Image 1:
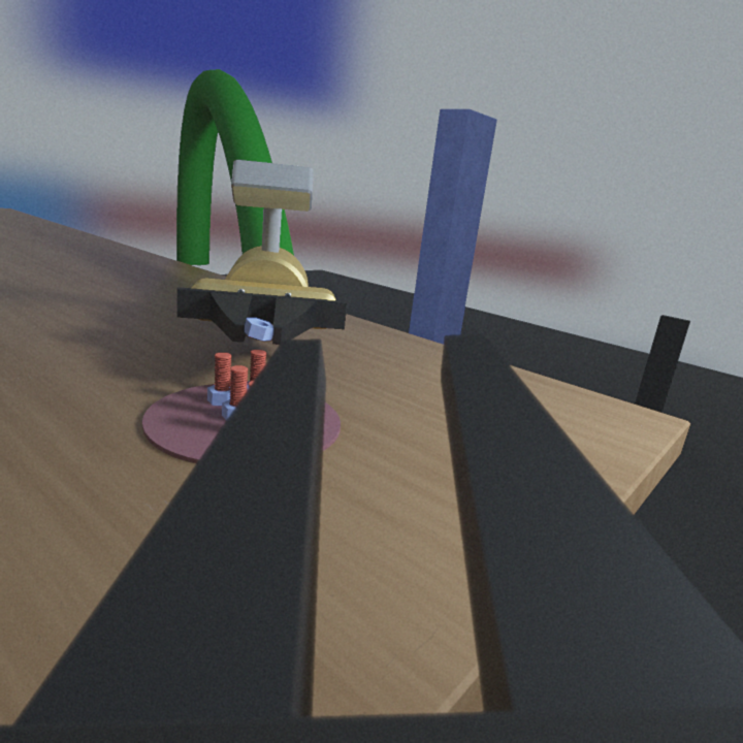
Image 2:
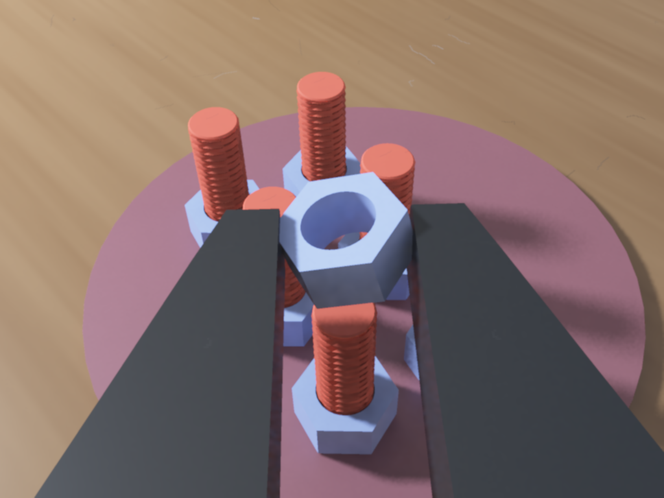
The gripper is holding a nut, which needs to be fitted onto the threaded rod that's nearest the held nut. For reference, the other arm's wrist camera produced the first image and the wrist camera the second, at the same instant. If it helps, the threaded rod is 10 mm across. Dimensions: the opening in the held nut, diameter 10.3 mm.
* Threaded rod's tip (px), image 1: (258, 351)
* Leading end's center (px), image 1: (257, 335)
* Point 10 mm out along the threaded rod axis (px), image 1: (259, 337)
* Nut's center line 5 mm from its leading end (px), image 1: (259, 328)
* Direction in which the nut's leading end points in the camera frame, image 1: [-0.34, 0.90, 0.27]
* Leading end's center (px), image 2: (352, 260)
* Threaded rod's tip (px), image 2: (344, 310)
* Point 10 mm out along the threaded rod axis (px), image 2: (343, 267)
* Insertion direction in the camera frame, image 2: [0.02, 0.66, 0.75]
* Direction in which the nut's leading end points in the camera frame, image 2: [0.25, 0.63, 0.73]
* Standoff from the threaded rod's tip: 0.011 m
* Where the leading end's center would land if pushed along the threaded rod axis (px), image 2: (352, 307)
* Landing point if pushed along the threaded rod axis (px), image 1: (256, 352)
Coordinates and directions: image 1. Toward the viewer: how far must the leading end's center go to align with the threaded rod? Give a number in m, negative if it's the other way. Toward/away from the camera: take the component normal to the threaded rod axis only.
0.000
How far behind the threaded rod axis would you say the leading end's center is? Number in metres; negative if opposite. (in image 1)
0.000
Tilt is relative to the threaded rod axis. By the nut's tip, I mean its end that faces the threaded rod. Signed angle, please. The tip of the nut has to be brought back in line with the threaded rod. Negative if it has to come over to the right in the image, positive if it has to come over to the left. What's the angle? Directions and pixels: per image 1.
-14°
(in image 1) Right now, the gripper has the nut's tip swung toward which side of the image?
Left
